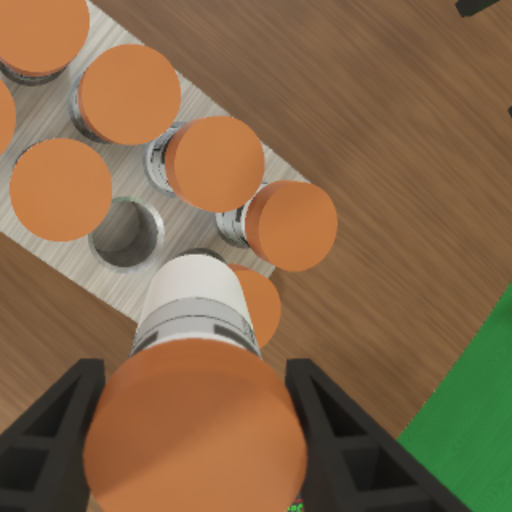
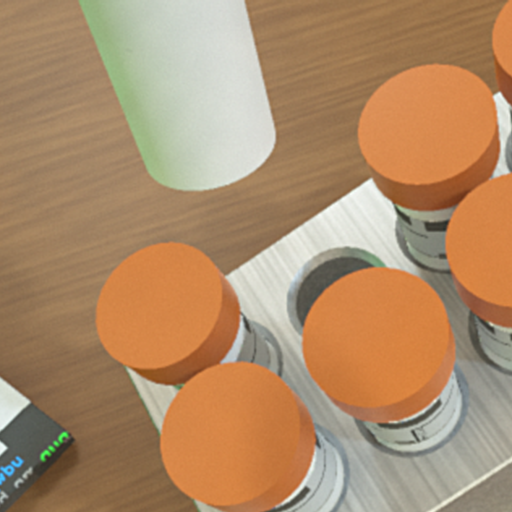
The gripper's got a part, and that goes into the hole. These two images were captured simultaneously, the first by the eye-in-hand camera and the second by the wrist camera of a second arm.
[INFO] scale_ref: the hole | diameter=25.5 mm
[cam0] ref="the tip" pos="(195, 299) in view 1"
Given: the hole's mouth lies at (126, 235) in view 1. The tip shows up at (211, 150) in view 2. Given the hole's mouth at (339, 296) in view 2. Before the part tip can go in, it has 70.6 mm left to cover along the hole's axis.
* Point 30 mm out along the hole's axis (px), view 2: (308, 243)
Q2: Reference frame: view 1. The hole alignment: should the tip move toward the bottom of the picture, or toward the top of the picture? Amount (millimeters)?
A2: 6 mm up
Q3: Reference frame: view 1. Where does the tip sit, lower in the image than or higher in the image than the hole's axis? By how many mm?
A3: 6 mm lower
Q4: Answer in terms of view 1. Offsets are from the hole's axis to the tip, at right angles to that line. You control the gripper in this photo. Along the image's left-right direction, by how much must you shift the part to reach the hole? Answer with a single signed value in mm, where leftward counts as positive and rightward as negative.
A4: +3 mm
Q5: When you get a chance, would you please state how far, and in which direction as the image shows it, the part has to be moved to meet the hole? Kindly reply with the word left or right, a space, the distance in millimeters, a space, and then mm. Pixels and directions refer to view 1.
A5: left 3 mm
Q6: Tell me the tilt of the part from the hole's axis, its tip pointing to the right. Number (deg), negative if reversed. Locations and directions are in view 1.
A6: +18.5
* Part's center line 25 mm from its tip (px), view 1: (195, 333)
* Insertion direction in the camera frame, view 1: [-0.32, -0.07, 0.95]
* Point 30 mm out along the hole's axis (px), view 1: (145, 249)
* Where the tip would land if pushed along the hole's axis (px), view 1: (135, 251)
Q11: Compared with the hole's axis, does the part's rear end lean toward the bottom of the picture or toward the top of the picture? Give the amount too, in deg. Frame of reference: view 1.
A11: 1.4° down
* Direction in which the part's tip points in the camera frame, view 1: [0.00, -0.09, 1.00]
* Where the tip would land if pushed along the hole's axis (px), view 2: (313, 302)
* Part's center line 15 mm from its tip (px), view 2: (188, 78)
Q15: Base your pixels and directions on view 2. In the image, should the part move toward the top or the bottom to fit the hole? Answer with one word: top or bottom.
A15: top
